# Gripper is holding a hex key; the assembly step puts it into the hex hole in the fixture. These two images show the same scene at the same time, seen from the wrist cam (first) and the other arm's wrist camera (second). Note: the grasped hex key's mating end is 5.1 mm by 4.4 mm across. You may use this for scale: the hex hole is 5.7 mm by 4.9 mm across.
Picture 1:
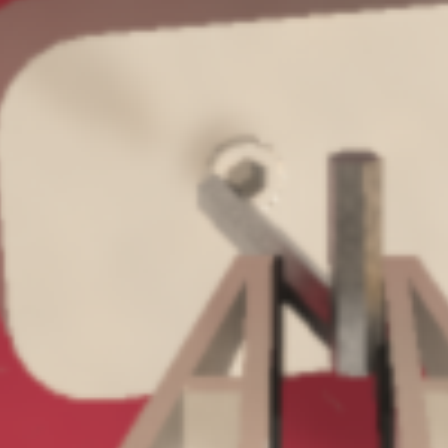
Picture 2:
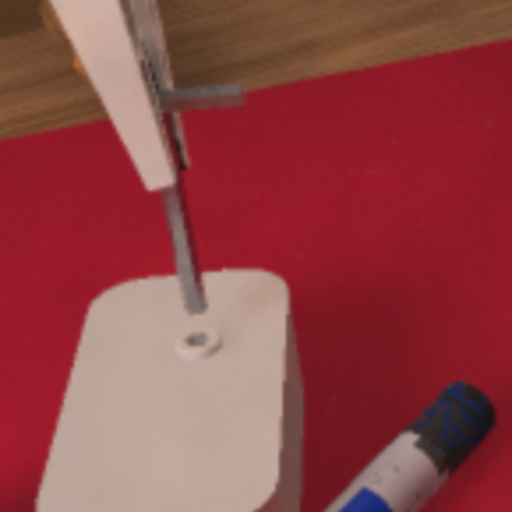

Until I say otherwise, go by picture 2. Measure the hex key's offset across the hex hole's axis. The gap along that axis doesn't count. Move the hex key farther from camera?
No
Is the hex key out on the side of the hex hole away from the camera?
Yes
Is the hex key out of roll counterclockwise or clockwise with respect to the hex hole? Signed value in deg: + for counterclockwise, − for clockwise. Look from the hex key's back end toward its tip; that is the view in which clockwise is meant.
0
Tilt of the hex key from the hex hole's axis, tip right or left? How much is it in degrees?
0°
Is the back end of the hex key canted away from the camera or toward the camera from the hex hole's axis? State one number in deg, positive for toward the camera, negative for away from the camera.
0
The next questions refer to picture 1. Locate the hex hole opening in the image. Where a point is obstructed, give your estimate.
(246, 179)
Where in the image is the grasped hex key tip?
(213, 193)
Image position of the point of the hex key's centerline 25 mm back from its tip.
(275, 257)
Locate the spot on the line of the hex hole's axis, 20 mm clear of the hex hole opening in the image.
(296, 226)
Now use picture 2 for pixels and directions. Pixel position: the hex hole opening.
(197, 339)
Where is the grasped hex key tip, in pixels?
(196, 310)
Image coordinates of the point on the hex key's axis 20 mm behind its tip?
(181, 232)
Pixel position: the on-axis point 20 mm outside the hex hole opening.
(182, 262)
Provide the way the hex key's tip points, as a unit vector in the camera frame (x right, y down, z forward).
[0.06, 0.84, 0.55]
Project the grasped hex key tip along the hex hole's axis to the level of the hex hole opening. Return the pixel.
(199, 325)
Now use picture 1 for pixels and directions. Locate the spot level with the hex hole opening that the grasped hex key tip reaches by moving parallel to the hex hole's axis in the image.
(204, 184)
